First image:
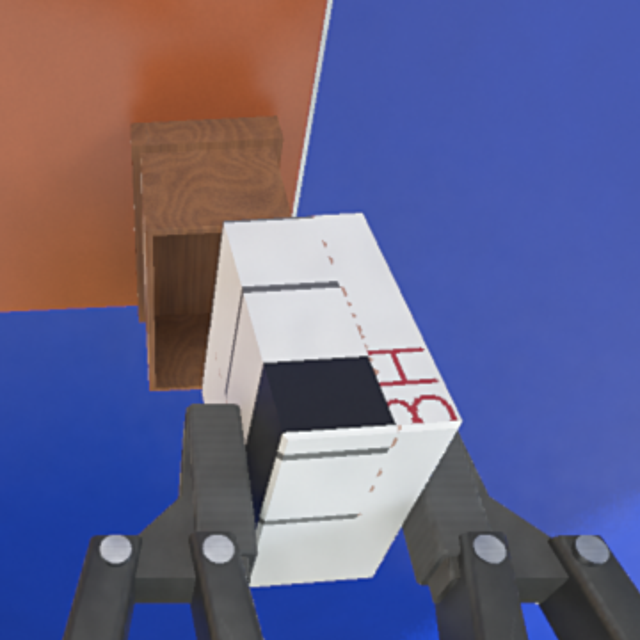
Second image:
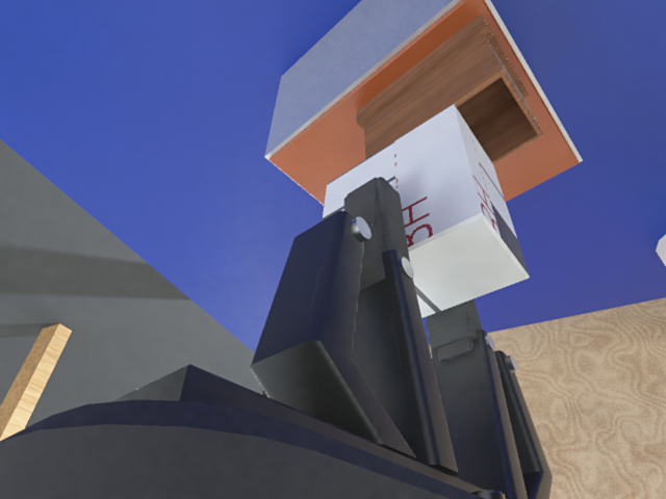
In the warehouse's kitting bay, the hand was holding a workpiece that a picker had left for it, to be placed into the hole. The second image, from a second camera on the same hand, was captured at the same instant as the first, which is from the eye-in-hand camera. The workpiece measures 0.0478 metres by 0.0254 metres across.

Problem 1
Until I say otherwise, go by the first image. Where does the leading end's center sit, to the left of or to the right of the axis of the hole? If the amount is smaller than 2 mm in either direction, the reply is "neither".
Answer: Right
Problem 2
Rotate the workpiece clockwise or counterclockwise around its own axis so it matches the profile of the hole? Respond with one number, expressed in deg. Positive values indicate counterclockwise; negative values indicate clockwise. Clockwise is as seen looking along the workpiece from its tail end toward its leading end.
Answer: 2
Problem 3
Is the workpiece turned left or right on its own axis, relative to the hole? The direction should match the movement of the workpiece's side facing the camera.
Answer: Right
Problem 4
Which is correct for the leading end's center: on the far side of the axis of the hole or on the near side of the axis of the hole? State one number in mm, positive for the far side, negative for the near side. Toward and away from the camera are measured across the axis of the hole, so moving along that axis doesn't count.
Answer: -10.8
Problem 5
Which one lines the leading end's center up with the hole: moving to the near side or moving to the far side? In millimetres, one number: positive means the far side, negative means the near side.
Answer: 10.8
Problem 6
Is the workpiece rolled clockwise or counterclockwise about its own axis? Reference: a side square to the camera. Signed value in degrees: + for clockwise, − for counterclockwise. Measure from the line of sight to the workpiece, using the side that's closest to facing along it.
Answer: 21
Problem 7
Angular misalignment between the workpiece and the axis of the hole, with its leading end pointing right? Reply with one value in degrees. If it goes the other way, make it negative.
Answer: -4
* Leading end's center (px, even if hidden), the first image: (272, 310)
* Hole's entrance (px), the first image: (212, 318)
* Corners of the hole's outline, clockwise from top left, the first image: (152, 235), (285, 229), (260, 383), (155, 388)
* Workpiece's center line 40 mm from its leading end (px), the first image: (322, 473)
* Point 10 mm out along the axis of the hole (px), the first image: (217, 350)
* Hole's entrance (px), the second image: (452, 150)
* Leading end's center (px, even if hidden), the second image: (406, 173)
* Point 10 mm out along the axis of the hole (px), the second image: (457, 168)
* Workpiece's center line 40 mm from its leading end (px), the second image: (414, 261)
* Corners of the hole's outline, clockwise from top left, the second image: (371, 165), (501, 76), (538, 134), (414, 207)
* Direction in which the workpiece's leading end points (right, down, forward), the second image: [0.07, -0.71, 0.70]
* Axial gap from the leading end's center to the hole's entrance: 11.5 mm
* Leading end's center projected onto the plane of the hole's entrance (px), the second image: (403, 152)
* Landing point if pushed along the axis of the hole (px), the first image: (264, 273)
